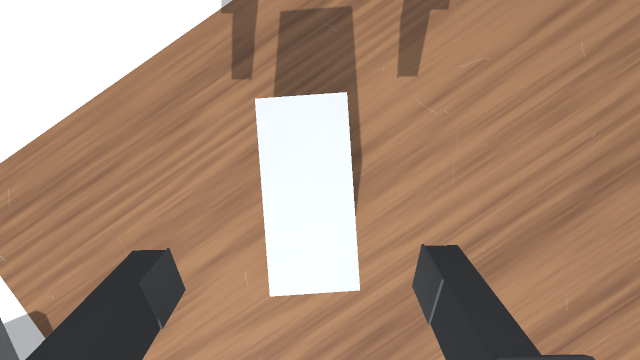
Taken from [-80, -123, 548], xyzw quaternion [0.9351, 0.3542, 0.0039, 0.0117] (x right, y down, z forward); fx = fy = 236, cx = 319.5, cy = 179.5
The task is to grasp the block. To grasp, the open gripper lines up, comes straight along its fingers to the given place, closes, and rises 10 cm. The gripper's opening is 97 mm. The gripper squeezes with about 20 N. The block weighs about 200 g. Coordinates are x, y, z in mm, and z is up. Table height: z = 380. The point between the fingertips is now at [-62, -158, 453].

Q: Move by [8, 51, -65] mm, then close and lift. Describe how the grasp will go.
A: A finger hits the block on the way in.

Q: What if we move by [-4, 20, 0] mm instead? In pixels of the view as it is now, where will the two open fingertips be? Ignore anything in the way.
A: [204, 226] and [443, 222]

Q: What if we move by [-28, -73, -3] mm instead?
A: [22, 350] and [250, 347]

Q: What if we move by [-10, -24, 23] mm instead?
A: [57, 337] and [369, 332]

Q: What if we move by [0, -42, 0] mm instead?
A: [112, 344] and [348, 341]

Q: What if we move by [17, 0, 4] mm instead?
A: [204, 301] and [452, 297]

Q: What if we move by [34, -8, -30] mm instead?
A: [249, 299] and [430, 296]

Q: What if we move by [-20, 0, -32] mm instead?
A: [186, 221] and [364, 218]
